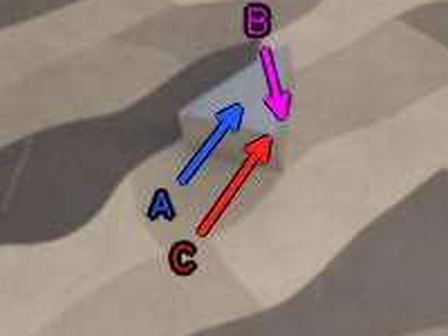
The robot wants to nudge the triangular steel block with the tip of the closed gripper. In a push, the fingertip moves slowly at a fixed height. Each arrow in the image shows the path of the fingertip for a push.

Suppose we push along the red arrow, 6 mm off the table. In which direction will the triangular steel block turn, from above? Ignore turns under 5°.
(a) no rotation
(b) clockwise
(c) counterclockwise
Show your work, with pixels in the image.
The push goes from (201, 232) to (266, 140).
In the image, it goes mostly up.
The center of mass is at (252, 113). Projected to the push's height, it's at (253, 120).
The push's line passes right of the center of mass.
Pushing up, right of the center of mass, turns it counterclockwise.
Answer: c
